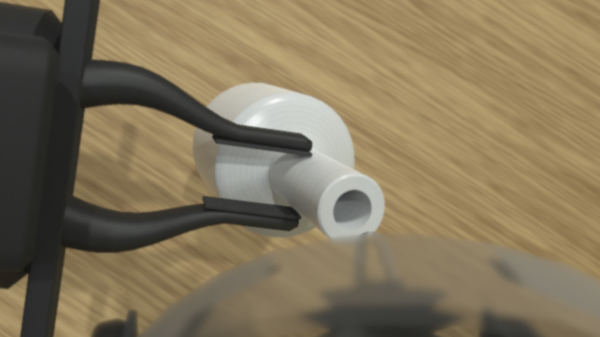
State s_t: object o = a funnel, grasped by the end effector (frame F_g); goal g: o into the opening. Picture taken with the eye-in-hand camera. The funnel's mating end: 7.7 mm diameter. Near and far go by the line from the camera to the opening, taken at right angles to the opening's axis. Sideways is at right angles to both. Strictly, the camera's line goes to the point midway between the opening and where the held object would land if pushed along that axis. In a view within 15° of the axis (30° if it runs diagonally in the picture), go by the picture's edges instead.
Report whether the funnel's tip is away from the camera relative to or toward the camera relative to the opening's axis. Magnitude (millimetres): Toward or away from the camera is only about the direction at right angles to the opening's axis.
Toward, 1.1 mm
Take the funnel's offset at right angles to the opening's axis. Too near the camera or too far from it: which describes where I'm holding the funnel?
Too near the camera.
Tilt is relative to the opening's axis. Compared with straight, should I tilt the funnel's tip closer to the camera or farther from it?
Closer to the camera.
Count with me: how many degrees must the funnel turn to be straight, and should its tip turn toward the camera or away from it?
25 degrees, toward the camera.
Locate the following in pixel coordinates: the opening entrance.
(352, 210)
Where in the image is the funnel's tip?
(371, 247)
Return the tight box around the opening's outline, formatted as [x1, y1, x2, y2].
[333, 189, 371, 230]
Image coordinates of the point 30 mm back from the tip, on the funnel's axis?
(380, 316)
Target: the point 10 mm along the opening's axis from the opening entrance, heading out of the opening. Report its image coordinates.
(377, 226)
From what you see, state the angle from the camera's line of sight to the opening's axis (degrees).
33 degrees
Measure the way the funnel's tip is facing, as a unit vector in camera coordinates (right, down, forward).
[0.24, -0.04, 0.97]
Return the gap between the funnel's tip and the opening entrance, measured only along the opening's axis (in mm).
13.8 mm
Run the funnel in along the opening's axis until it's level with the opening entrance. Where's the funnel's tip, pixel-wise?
(338, 222)
